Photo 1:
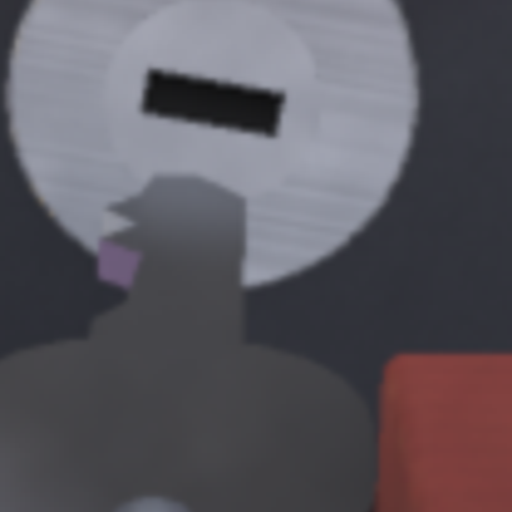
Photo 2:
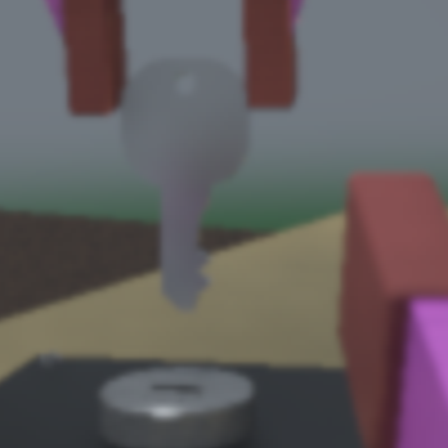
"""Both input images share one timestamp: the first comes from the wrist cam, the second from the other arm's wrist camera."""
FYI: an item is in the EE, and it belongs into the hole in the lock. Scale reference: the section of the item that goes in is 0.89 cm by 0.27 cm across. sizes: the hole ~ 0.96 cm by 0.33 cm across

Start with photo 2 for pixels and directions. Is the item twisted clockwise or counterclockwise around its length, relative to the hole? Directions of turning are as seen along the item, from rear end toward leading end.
Counterclockwise
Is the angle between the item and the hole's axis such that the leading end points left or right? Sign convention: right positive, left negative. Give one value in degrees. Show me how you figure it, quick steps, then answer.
Leading end at [187, 309]
30 mm back along its center line: [186, 142]
If it were straight, that would be at [181, 144]
The difference has a component of 5.3 px right
At about 5.62 px/mm, that's 5.3 / 5.62 = 0.9 mm
Its rear end leans asin(0.9 / 30) = 2° that way, so its leading end points left
Answer: -2
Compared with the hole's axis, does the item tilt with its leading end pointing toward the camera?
Yes
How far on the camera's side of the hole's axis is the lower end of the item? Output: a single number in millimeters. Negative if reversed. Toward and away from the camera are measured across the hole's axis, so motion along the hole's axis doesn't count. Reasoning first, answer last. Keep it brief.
Photo 2: leading end at [187, 309], hole at [176, 388]
Photo 1: leading end at [175, 193], hole at [212, 102]
Let g be the gap along the axis, d the offset away from photo 2's camera, and s the offset to the right in photo 2
s ≈ 2.5 mm
In photo 2 it looks 14.1 mm out along the axis: 0.96 g + 0.28 d = 14.1
In photo 1 it looks 5.7 mm out along the axis: 0.32 g + 0.94 d + 0.1 s = 5.7
Solving: g = 14.4 mm, d = 0.9 mm
Answer: -0.9
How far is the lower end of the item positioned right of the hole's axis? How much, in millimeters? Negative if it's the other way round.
2.5
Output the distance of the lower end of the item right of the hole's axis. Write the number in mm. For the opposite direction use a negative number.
2.5
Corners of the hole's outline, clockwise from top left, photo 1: [147, 67], [286, 92], [276, 138], [139, 113]
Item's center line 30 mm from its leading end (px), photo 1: [159, 440]
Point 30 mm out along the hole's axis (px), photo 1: [213, 267]
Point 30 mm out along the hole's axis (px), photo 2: [170, 225]
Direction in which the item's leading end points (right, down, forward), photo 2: [0.01, 1.00, 0.07]
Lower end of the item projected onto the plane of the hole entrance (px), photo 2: [190, 386]
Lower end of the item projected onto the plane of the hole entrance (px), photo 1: [177, 119]
